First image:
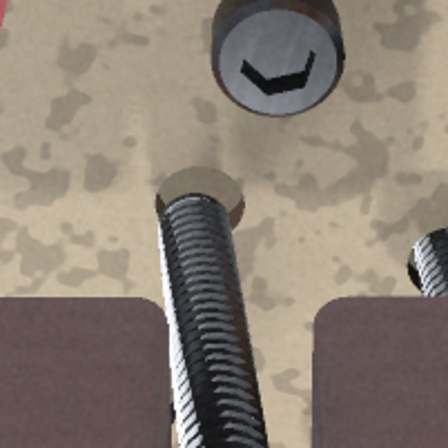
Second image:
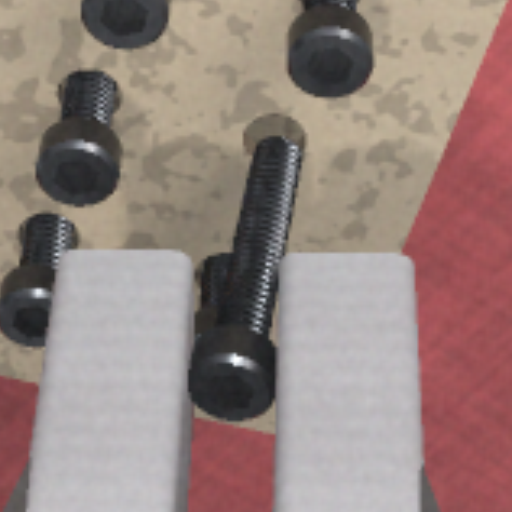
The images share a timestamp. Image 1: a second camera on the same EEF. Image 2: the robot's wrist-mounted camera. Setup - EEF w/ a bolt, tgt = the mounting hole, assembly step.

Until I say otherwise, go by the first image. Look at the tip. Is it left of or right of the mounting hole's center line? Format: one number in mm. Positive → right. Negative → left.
-0.3
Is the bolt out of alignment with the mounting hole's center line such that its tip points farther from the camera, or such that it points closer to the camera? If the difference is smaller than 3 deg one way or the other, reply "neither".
neither
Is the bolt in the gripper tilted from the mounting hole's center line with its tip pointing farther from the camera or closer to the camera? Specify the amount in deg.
farther, 0.7 deg
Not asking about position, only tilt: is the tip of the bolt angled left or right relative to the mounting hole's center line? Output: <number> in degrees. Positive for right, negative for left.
-6.2
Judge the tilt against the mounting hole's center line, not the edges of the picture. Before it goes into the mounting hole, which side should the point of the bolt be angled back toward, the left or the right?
It should be angled back toward the right.
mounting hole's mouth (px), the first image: (199, 204)
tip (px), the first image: (193, 221)
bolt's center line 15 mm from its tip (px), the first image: (219, 410)
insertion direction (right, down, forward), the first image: [0.01, -0.36, 0.93]
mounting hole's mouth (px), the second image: (274, 139)
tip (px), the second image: (278, 154)
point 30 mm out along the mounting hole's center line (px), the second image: (266, 416)
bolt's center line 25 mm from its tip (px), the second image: (231, 382)
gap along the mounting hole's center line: 1.8 mm
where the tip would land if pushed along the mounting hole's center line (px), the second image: (278, 140)
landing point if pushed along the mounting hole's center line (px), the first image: (194, 203)
